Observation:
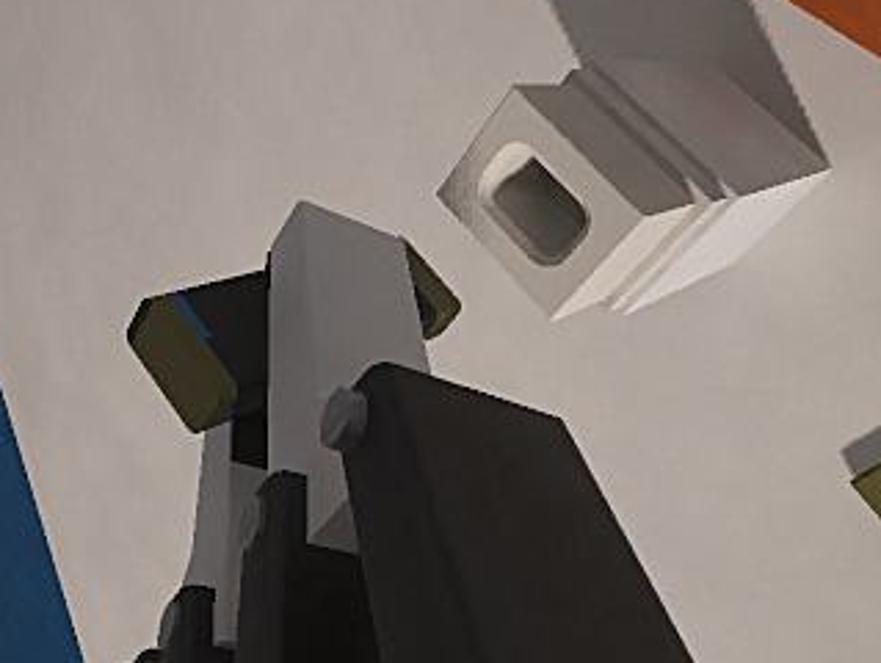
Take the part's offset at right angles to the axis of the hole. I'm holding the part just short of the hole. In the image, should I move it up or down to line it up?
up

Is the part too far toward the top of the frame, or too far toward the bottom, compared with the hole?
Too far toward the bottom

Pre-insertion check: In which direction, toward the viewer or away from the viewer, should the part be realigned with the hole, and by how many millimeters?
Away from the viewer, 1.0 mm
